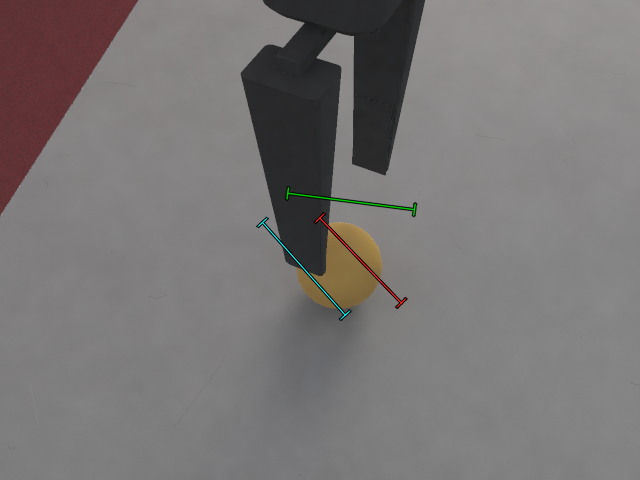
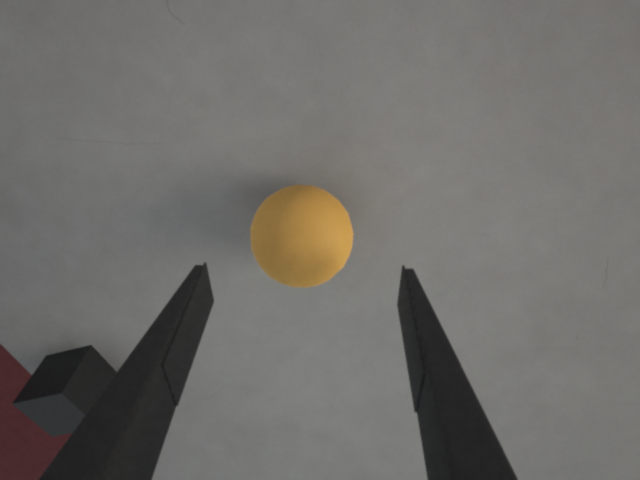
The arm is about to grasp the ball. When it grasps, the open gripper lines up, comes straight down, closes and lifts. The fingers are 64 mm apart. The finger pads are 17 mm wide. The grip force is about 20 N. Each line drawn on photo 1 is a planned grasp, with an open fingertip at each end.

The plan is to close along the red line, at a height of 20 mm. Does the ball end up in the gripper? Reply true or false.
true
